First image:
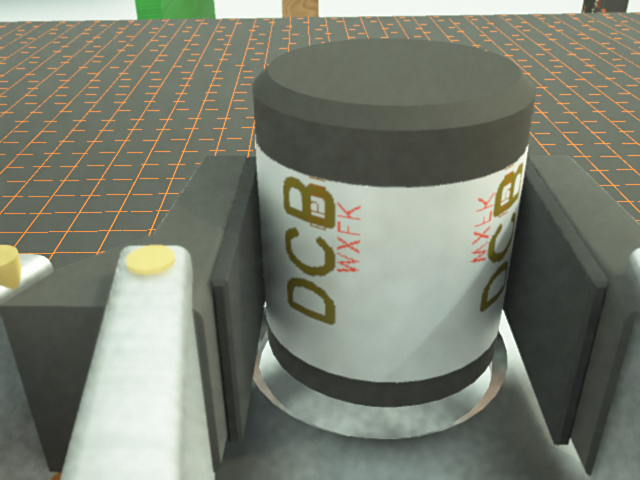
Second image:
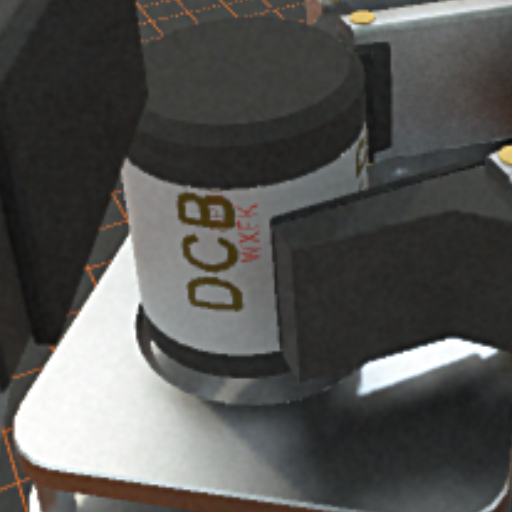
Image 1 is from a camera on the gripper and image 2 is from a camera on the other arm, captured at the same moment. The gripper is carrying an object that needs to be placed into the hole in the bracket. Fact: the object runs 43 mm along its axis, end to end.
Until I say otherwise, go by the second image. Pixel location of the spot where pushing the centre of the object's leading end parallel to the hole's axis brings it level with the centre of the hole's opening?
(258, 305)

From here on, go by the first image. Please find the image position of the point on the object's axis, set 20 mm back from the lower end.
(384, 225)

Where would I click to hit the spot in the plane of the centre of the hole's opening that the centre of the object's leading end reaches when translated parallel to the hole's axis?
(379, 337)

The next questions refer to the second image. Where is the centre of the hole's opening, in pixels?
(266, 306)

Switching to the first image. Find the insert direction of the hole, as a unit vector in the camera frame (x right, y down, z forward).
[0.01, 0.87, 0.49]

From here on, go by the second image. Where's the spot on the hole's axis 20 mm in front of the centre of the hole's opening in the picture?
(257, 201)

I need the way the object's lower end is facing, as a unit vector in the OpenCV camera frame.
[0.02, 0.90, 0.44]

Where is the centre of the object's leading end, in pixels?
(258, 304)

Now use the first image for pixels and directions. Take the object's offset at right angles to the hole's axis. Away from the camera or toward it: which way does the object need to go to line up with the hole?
toward

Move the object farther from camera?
No

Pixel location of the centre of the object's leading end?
(379, 336)

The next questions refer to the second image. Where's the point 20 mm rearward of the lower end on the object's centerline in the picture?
(249, 199)

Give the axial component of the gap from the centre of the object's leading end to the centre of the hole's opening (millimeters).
0.2

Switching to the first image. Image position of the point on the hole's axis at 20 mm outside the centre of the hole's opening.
(379, 229)

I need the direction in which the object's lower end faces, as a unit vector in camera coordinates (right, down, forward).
[0.01, 0.87, 0.49]

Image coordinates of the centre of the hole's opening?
(374, 341)
